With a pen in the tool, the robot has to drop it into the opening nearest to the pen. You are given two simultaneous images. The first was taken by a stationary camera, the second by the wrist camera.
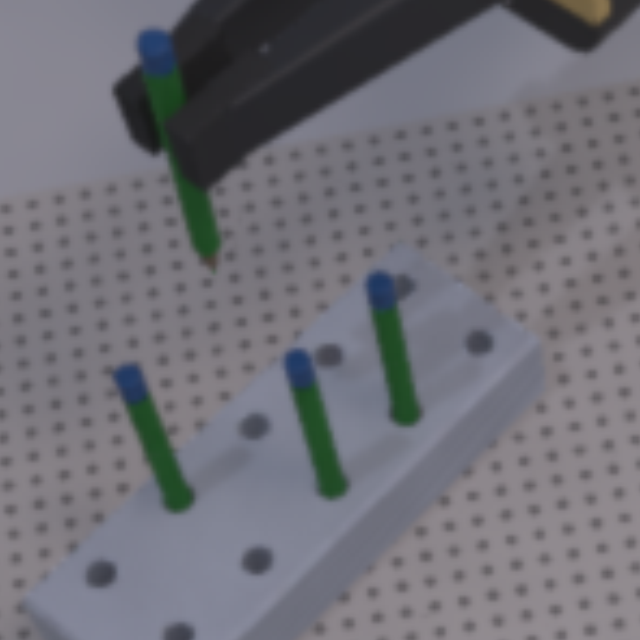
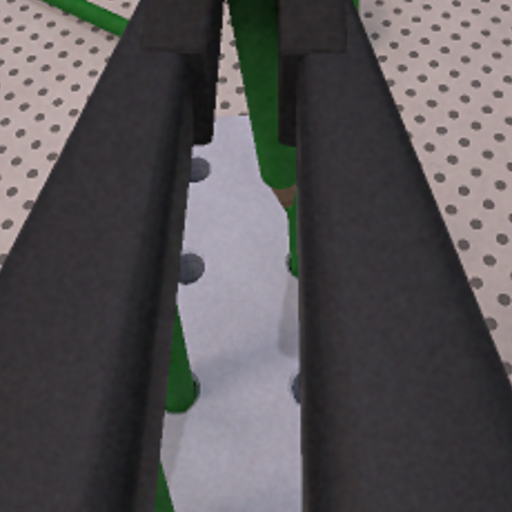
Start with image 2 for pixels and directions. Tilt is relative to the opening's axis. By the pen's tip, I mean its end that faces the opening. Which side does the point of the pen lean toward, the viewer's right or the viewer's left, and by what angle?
The viewer's right, 4°

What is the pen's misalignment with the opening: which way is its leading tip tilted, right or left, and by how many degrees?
Right, 4 degrees

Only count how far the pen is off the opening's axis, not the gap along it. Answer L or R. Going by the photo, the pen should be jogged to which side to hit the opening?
R

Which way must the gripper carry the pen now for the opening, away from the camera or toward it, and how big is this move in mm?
Away from the camera, 2 mm.

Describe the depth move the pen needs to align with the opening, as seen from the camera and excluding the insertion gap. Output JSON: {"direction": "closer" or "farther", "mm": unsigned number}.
{"direction": "farther", "mm": 2}

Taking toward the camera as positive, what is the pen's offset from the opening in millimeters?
2 mm
